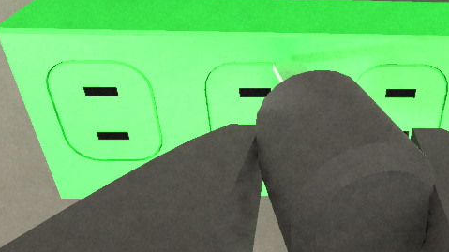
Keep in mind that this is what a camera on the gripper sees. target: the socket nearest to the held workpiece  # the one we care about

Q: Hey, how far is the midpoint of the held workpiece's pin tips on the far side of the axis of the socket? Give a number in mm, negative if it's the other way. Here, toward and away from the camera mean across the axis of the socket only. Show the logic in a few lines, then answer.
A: Tip at (286,90), socket at (256,114)
Gap along the axis ≈ 2.6 mm
Pushed straight in, it lands at (287,84)
Its miss has a component of 33.5 px closer to the camera
Scale that way ≈ 3.51 px/mm
Offset = 33.5 / 3.51 = 9.5 mm
Answer: -9.5

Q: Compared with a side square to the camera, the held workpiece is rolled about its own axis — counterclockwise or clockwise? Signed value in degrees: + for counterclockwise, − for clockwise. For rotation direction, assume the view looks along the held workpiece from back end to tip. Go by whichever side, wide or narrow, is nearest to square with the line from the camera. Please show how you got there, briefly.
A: Across its tip, its midline runs from (273,91) to (300,88)
Square to the camera, that would run from (274,97) to (298,83)
So it's rolled about 26° clockwise
Answer: -26

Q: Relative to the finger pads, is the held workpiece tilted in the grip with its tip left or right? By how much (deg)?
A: left, 20 degrees

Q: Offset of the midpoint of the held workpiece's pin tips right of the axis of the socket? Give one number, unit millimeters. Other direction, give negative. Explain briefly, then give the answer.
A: Tip at (286,90), socket at (256,114)
Gap along the axis ≈ 2.6 mm
Pushed straight in, it lands at (287,84)
Its miss has a component of 27.4 px right
Scale that way ≈ 4.23 px/mm
Offset = 27.4 / 4.23 = 6.5 mm
Answer: 6.5

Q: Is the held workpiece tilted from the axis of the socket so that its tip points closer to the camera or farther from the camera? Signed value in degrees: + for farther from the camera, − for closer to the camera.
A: 8

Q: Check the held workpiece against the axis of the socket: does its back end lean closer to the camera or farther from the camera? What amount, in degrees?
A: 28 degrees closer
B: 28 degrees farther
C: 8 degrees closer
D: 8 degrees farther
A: C
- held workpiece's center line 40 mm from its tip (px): (349,195)
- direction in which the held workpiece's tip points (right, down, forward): [-0.34, -0.43, 0.84]
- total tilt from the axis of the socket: 17 degrees
